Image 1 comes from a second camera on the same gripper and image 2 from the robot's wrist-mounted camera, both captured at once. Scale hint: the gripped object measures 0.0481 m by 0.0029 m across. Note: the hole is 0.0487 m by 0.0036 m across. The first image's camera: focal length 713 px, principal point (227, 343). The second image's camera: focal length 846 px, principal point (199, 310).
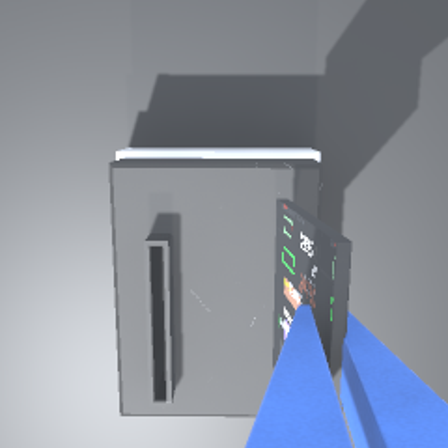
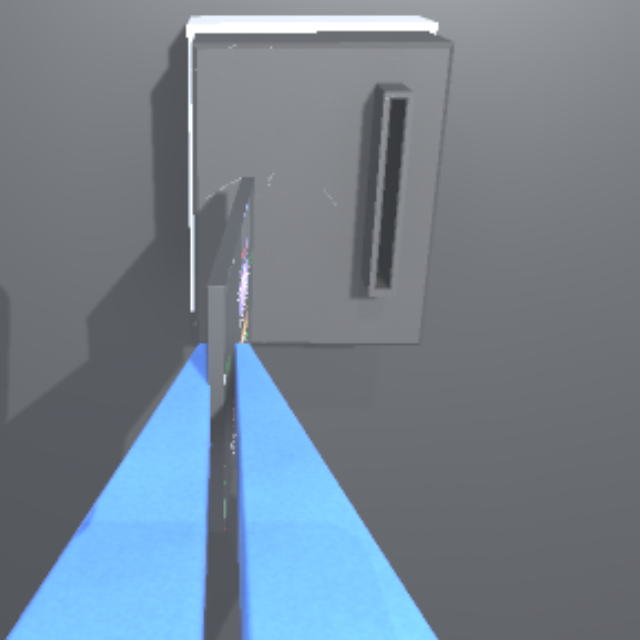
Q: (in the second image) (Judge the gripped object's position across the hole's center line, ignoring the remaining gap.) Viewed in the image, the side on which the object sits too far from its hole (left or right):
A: Left
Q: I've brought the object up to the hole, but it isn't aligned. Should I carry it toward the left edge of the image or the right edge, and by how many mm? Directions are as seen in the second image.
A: The right edge, 38.9 mm
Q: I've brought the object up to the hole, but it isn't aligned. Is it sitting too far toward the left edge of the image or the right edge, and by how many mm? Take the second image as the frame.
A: The left edge, 38.9 mm
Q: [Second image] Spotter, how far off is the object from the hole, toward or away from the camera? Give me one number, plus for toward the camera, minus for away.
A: -2.9 mm
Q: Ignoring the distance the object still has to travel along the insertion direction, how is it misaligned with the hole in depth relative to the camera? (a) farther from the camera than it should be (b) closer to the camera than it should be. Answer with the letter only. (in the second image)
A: a
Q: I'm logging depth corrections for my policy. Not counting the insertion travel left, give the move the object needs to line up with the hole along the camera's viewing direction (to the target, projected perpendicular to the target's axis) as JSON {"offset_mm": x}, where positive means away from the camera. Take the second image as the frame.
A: {"offset_mm": -2.9}
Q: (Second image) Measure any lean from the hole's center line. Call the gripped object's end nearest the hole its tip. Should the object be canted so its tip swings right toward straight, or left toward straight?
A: Left
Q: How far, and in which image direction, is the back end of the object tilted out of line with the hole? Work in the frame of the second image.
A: 5.2° to the left
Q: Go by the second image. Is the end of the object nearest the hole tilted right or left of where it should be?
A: right
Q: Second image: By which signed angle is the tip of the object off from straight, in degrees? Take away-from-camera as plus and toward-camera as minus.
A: +2.0°
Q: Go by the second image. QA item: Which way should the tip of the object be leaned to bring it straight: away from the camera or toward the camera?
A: The tip should be leaned 2.0° toward the camera.
